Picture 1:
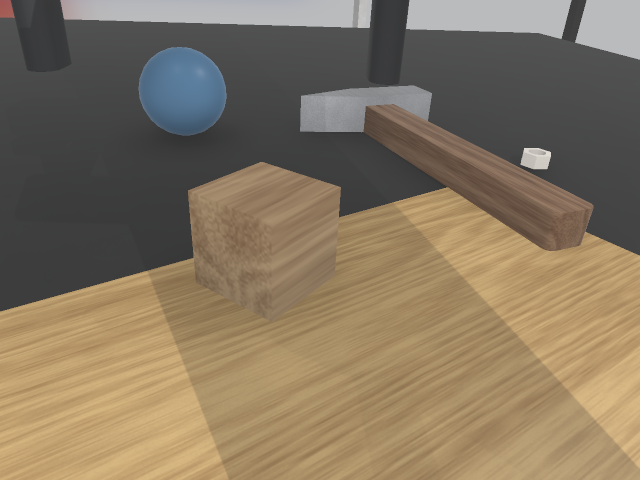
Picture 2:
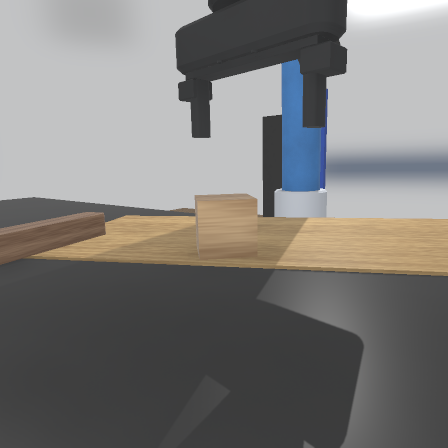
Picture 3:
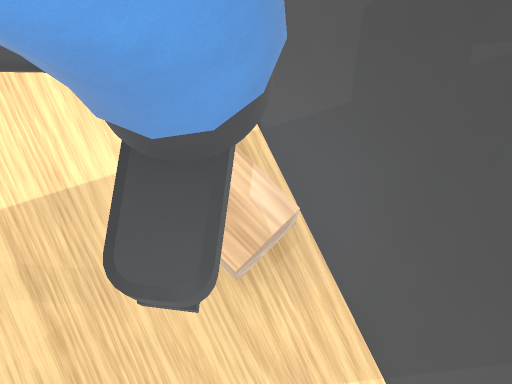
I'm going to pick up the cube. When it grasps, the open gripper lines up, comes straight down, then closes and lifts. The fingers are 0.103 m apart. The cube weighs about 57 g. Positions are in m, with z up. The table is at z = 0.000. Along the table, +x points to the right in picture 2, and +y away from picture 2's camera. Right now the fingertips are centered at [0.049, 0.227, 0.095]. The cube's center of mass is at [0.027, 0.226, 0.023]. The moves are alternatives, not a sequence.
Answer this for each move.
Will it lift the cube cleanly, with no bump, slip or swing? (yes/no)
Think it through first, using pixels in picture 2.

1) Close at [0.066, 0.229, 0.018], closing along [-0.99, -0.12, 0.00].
Open fingertips: [209, 230] and [330, 224]
Their height above the table: 0.018 m
Way in: a finger hits the cube at [201, 197].
Answer: no

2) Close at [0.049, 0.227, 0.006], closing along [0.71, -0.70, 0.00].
Open fingertips: [208, 234] and [304, 253]
Their height above the table: 0.006 m
Way in: clear.
The fingers overlap it by 0.039 m from their tips.
They meet a corner or a slope.
That's too steep for friction to hold.
Answer: no

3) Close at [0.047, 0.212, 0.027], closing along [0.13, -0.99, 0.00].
Open fingertips: [238, 211] and [265, 235]
Their height above the table: 0.027 m
Way in: clear.
The fingers overlap it by 0.018 m from their tips.
Width at the pads: 0.046 m
Once gripped, the pads press on it about 5° from head-on.
Weight: about 57 g
Center of mass: [224, 224], 0.018 m horizontally from the middle of where it's gripped
The pads can hold that.
Answer: yes

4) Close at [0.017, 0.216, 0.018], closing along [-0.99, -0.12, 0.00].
Open fingertips: [146, 235] and [274, 229]
Their height above the table: 0.018 m
Way in: clear.
The fingers overlap it by 0.027 m from their tips.
Width at the pads: 0.045 m
Once gripped, the pads press on it head-on.
Weight: about 57 g
Center of mass: [224, 224], 0.009 m horizontally from the middle of where it's gripped
The pads can hold that.
Answer: yes

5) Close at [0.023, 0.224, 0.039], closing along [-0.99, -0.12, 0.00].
Open fingertips: [154, 207] and [280, 202]
Their height above the table: 0.039 m
Way in: clear.
The fingers overlap it by 0.007 m from their tips.
Width at the pads: 0.045 m
Once gripped, the pads press on it head-on.
Weight: about 57 g
Center of mass: [224, 224], 0.001 m horizontally from the middle of where it's gripped
The pads can hold that.
Answer: yes

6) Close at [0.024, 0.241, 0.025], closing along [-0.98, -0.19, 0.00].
Open fingertips: [160, 221] and [277, 215]
Their height above the table: 0.025 m
Way in: clear.
The fingers overlap it by 0.020 m from their tips.
Width at the pads: 0.045 m
Once gripped, the pads press on it head-on.
Weight: about 57 g
Center of mass: [224, 224], 0.017 m horizontally from the middle of where it's gripped
The pads can hold that.
Answer: yes
